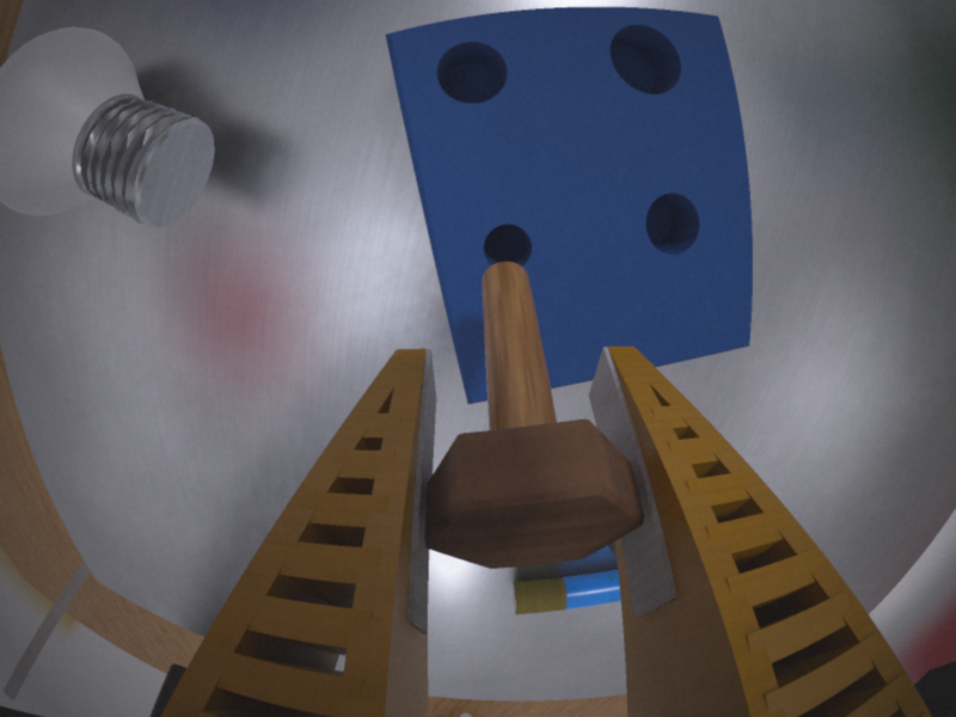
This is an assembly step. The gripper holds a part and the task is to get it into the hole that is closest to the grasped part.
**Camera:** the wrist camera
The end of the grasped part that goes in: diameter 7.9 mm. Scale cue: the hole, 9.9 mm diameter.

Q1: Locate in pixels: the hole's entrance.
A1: [507, 248]
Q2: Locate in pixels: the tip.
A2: [505, 281]
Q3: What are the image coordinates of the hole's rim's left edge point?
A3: [483, 248]
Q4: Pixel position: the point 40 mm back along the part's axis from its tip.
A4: [532, 514]
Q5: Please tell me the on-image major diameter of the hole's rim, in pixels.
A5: 48 px
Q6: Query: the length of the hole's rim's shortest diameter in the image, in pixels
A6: 47 px
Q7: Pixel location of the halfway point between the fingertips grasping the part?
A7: [516, 373]
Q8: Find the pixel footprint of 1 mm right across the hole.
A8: 4.9
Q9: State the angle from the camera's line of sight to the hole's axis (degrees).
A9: 9 degrees
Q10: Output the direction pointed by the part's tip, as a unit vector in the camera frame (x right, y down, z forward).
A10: [-0.02, -0.71, 0.71]
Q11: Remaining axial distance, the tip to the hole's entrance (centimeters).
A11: Can't tell exactly from nearly end-on: about 1.3 to 2.4 cm. A side view would help.
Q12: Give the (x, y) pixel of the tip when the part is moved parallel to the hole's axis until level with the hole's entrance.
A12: [498, 265]
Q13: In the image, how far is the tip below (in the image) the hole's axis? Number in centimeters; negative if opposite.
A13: 0.4
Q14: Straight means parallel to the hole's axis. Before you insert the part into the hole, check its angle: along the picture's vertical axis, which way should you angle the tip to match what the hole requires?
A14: Down
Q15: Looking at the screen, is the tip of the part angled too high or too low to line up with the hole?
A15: Too high
